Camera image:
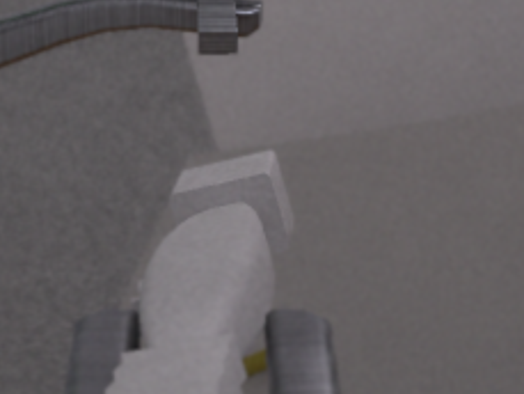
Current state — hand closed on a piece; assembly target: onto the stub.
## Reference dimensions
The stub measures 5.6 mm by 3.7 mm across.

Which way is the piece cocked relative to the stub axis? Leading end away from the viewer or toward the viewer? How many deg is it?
15° away
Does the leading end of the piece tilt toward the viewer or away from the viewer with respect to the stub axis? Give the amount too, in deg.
15° away
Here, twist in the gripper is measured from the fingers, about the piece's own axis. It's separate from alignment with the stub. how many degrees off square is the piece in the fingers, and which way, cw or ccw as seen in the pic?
16° ccw
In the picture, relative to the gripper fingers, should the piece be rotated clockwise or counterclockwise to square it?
It should be rotated clockwise.
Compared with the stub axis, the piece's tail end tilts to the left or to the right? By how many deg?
7° left
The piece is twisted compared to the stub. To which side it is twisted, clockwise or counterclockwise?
Counterclockwise
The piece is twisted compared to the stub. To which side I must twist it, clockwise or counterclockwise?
Clockwise
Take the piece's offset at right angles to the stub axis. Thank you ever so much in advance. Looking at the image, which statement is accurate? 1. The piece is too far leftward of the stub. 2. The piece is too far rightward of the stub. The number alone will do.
2
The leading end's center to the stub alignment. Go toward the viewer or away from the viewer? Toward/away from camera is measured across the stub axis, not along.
Toward
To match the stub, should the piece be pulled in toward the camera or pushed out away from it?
Pulled in
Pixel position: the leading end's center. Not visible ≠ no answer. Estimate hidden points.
(237, 196)
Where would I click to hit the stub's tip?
(217, 43)
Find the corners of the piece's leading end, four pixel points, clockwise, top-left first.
(179, 170), (274, 148), (295, 221), (201, 242)
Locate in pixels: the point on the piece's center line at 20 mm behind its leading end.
(217, 261)
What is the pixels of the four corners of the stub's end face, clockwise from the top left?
(198, 31), (237, 31), (237, 54), (198, 54)
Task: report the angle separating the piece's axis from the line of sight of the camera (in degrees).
20
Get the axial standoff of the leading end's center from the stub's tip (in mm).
33.3
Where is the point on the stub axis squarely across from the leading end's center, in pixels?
(224, 170)
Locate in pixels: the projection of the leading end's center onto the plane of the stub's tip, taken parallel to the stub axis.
(228, 65)
